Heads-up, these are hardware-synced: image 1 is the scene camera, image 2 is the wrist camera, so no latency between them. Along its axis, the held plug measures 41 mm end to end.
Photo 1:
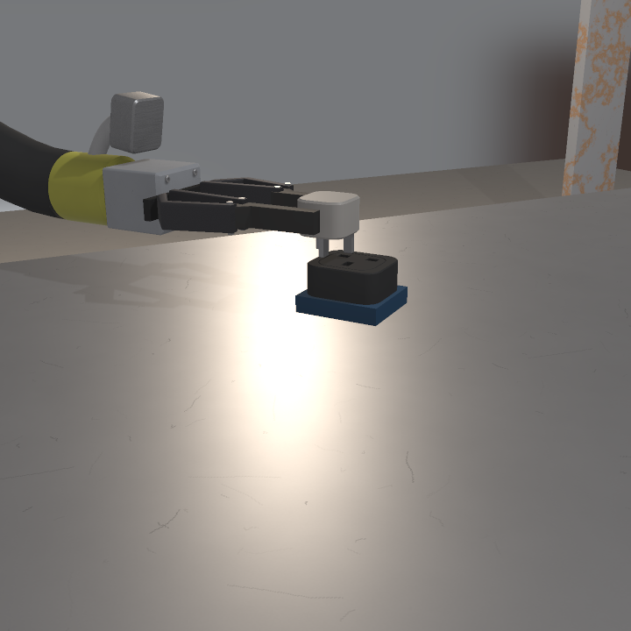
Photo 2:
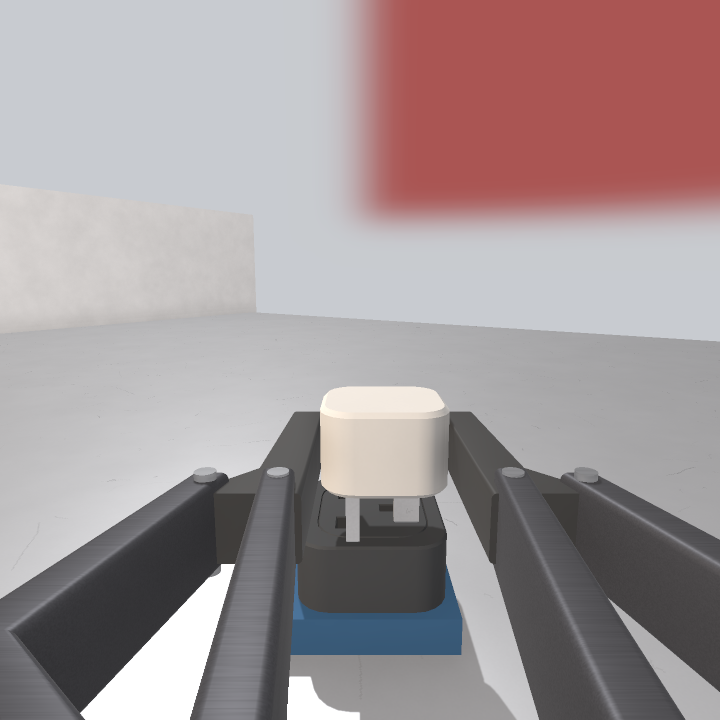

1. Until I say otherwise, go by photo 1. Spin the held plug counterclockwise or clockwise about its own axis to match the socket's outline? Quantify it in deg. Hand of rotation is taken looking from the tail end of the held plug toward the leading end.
0°
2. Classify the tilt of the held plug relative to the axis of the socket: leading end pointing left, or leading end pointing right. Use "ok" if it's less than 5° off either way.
ok
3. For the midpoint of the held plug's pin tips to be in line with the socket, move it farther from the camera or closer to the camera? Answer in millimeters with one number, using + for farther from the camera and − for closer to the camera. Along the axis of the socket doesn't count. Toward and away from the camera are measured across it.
-4.8
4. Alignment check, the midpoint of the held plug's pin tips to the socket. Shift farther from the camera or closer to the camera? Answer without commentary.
Closer
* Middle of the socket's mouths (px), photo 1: (352, 261)
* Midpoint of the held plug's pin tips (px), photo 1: (328, 253)
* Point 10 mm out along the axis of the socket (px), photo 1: (352, 247)
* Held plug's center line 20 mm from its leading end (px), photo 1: (328, 225)
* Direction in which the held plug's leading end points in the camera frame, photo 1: [0.00, 0.94, 0.33]
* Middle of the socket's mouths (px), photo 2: (372, 507)
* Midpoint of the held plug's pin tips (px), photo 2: (382, 520)
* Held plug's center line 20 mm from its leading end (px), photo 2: (383, 461)
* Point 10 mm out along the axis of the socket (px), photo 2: (372, 481)
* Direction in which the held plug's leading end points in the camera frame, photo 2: [0.00, 0.99, 0.17]
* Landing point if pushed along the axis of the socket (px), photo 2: (382, 531)
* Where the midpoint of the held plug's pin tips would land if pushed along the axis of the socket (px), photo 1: (328, 259)
